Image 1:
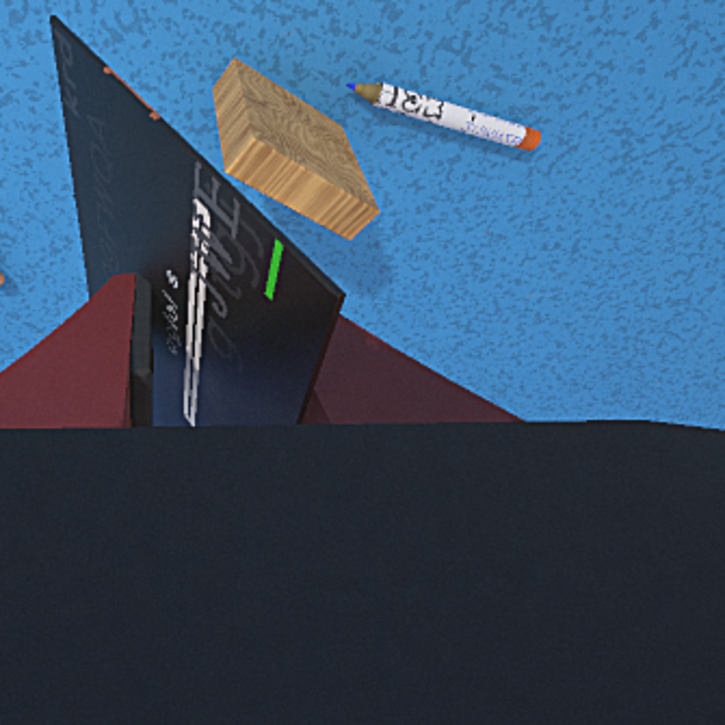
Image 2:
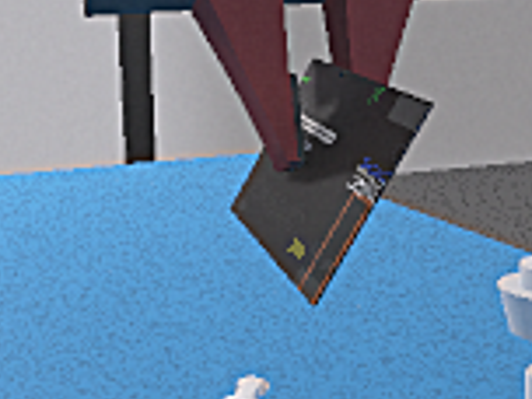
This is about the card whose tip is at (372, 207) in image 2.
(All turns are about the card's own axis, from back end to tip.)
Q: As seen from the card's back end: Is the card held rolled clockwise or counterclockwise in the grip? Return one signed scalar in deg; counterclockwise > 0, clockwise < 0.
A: +30
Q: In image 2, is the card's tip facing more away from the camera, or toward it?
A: Toward
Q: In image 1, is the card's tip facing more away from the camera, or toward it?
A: Away
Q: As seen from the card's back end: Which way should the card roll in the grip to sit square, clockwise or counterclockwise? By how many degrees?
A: Clockwise, 30°
